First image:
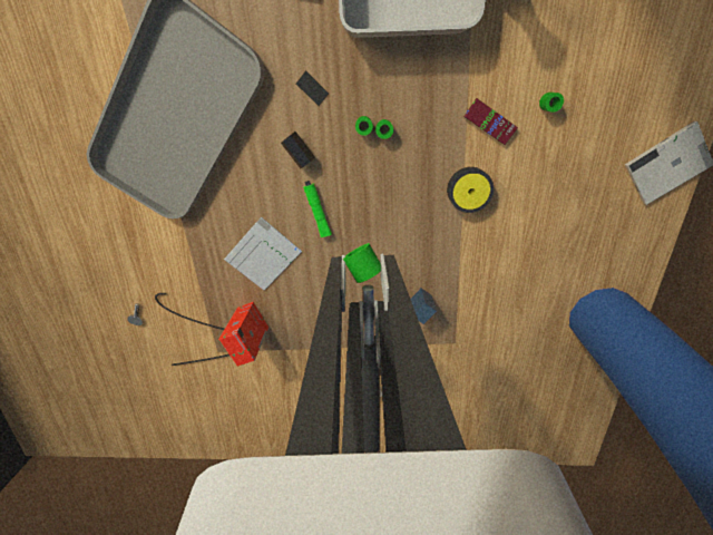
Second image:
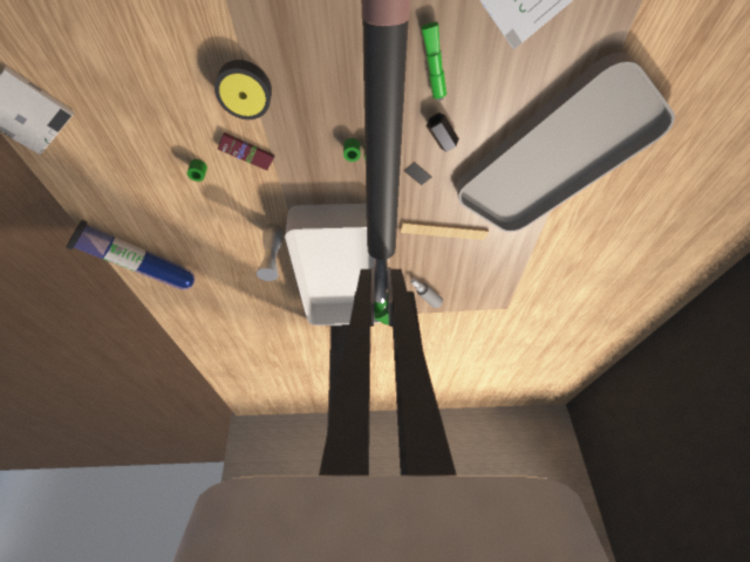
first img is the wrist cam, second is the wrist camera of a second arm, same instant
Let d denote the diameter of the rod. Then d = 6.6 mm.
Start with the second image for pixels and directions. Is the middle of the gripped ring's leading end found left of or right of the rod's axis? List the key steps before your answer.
Leading end at [378, 304], rod at [380, 298]
Gap along the axis ≈ 7.3 mm
Pushed straight on, it lands at [378, 296]
Its miss has a component of 2.3 px left
Scale that way ≈ 1.83 px/mm
Offset = 2.3 / 1.83 = 1.3 mm
So: left
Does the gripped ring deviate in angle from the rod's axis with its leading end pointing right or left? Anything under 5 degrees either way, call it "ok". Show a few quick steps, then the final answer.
Leading end at [378, 304]
10 mm back along its center line: [386, 309]
If it were straight, that would be at [378, 314]
The difference has a component of 8.0 px right
At about 1.72 px/mm, that's 8.0 / 1.72 = 4.7 mm
Its back end leans asin(4.7 / 10) = 28° that way, so its leading end points left
So: left
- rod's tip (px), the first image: [367, 287]
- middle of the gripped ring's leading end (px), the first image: [369, 275]
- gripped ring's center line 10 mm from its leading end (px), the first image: [360, 259]
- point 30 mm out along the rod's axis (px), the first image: [367, 237]
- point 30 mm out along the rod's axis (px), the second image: [380, 328]
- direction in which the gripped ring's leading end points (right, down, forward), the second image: [-0.47, -0.34, -0.81]
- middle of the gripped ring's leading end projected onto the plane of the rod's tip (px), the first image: [370, 286]
